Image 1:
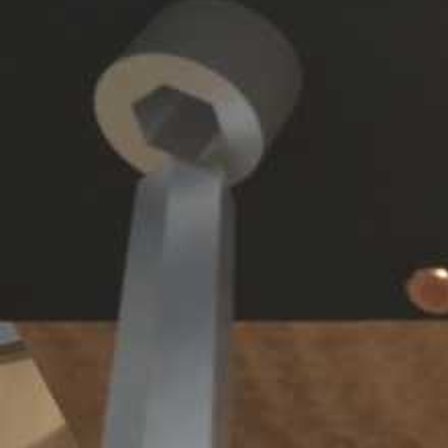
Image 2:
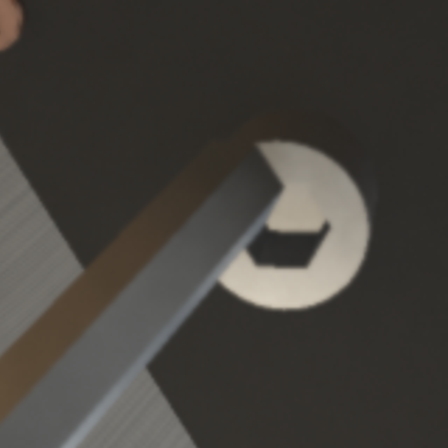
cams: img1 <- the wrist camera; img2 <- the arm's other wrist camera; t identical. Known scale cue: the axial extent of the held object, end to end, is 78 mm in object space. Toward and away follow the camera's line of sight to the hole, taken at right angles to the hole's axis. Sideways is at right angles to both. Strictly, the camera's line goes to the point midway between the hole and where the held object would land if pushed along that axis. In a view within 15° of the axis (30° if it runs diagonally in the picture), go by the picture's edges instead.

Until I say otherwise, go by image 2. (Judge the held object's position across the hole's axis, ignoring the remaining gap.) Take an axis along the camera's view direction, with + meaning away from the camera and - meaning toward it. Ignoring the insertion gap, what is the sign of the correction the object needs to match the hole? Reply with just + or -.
+

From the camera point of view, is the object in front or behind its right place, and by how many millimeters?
In front, 3 mm

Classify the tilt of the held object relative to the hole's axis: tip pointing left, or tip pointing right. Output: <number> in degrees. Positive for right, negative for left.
11

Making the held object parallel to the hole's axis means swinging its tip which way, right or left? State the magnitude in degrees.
11 deg left

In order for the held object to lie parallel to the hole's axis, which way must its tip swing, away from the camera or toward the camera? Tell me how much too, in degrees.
18 deg away

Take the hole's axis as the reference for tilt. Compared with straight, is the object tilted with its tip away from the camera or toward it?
It's tilted with its tip toward the camera.

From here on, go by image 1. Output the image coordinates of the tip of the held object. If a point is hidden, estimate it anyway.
[187, 189]

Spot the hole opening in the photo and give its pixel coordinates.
[179, 124]

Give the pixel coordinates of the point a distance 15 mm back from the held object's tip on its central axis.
[178, 299]

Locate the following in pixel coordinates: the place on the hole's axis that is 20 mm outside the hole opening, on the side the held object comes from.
[54, 286]

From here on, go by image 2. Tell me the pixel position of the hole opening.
[280, 226]

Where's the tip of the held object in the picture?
[241, 178]

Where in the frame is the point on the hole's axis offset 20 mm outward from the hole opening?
[241, 330]

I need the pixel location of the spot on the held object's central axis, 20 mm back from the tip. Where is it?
[108, 325]

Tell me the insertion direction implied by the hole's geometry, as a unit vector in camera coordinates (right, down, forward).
[0.23, -0.18, 0.96]

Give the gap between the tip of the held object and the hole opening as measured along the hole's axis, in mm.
2

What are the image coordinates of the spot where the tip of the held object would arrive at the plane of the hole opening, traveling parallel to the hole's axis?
[245, 170]

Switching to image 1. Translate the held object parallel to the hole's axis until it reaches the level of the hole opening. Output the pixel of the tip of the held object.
[197, 175]
